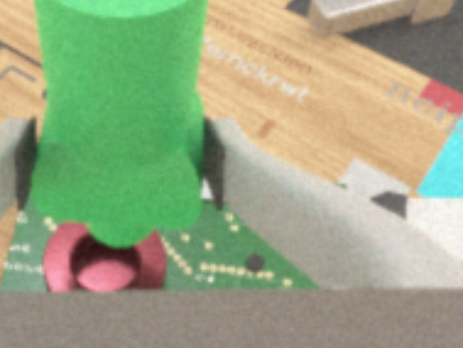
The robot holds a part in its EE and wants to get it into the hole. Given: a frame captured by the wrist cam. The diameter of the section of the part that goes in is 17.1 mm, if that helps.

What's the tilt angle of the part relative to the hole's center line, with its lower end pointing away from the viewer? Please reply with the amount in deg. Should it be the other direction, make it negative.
-2
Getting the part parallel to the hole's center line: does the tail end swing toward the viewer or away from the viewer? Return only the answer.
Toward
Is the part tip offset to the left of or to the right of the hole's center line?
Right
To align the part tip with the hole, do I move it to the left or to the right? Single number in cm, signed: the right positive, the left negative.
-0.42
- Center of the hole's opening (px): x=105, y=258
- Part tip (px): x=121, y=217
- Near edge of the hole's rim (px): x=105, y=289
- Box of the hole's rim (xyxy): [70, 229, 139, 289]
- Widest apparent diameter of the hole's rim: 69 px
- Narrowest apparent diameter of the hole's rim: 60 px
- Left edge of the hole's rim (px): x=70, y=259
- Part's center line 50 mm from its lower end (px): x=121, y=69
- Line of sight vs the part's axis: 34 deg
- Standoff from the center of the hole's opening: 1.95 cm
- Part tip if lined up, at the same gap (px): x=103, y=219
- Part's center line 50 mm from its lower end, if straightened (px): x=120, y=77
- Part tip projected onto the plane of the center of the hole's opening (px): x=121, y=257
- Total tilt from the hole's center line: 2 deg
